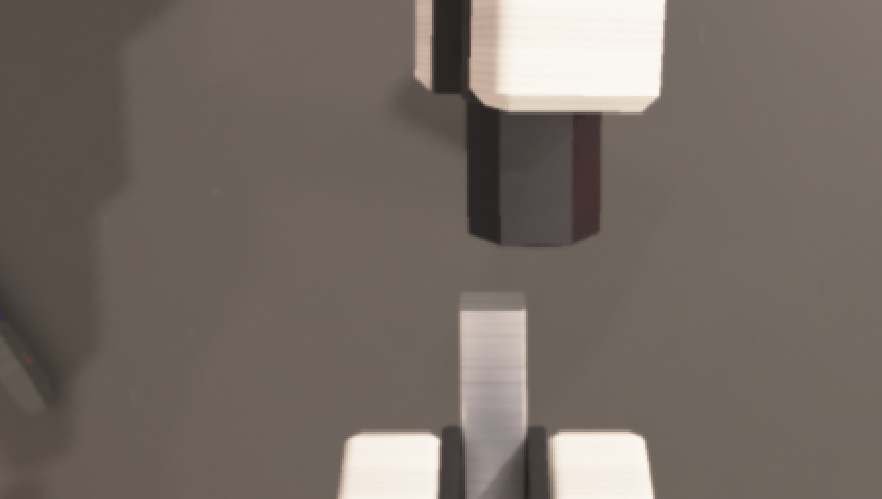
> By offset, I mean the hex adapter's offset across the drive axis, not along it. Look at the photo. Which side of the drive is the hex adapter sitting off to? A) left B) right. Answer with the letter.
B

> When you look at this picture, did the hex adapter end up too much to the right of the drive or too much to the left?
right

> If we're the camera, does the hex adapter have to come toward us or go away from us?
toward us
